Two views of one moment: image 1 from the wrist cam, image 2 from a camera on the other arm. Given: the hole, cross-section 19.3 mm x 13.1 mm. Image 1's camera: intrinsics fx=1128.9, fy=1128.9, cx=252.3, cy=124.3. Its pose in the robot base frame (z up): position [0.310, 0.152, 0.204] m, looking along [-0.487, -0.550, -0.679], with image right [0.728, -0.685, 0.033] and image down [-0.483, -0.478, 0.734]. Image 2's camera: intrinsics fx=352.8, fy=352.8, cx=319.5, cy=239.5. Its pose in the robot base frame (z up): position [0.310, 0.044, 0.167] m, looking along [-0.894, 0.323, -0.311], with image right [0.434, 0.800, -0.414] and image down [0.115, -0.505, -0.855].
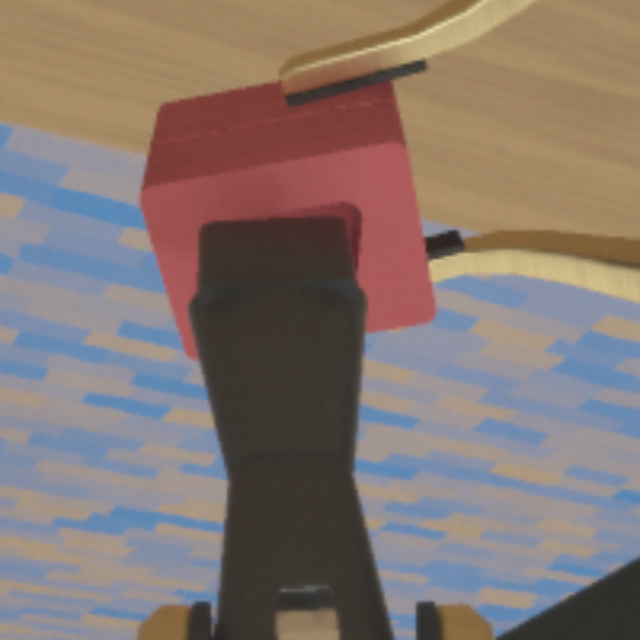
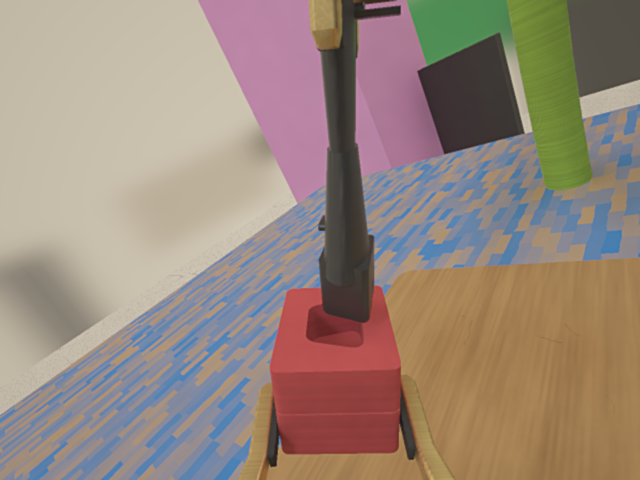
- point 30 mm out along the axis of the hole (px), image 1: [294, 423]
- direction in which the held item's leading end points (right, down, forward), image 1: [-0.03, -0.44, 0.90]
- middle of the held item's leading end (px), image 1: [273, 256]
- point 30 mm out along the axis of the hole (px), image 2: [327, 200]
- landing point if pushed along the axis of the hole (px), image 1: [273, 233]
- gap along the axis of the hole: 5 mm
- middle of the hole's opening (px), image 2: [334, 321]

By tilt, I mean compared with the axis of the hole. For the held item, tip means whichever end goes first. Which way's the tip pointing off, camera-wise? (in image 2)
Away from the camera.

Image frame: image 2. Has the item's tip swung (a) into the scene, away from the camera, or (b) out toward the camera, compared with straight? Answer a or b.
a
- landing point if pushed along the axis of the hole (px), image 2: [350, 317]
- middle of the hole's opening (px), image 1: [291, 257]
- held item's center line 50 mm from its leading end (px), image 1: [300, 605]
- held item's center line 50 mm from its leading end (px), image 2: [339, 65]

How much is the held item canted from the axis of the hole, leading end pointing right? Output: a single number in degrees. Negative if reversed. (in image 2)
0

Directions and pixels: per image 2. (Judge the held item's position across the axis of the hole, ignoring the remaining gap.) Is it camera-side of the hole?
No.
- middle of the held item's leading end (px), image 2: [349, 299]

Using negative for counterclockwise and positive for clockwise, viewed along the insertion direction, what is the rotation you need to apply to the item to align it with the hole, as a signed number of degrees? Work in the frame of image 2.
-10°

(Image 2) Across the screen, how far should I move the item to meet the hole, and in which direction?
4 mm to the left

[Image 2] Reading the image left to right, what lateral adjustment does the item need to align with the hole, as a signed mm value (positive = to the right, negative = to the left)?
-4 mm

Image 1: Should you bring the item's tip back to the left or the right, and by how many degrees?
The right, 3°

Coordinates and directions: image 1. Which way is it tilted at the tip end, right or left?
left
